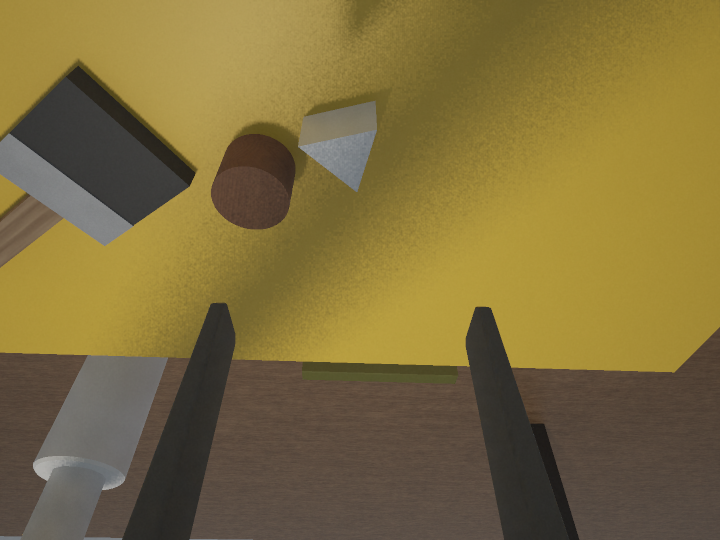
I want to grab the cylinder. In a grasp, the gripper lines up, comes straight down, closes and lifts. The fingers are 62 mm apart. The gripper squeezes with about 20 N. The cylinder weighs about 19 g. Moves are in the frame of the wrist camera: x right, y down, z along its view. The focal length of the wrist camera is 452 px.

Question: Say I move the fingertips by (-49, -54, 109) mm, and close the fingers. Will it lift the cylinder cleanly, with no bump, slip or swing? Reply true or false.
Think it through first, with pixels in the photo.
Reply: Open fingertips: (195, 187) and (319, 190)
Their height above the table: 15 mm
Way in: clear.
The fingers overlap it by 14 mm from their tips.
Width at the pads: 36 mm
Once gripped, the pads press on it head-on.
Weight: about 19 g
Center of mass: (255, 182), 3 mm horizontally from the middle of where it's gripped
The pads can hold that.
Answer: true

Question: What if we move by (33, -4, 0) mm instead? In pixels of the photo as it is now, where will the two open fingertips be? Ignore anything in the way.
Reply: (358, 302) and (595, 306)

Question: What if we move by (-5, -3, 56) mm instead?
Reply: (260, 297) and (422, 299)
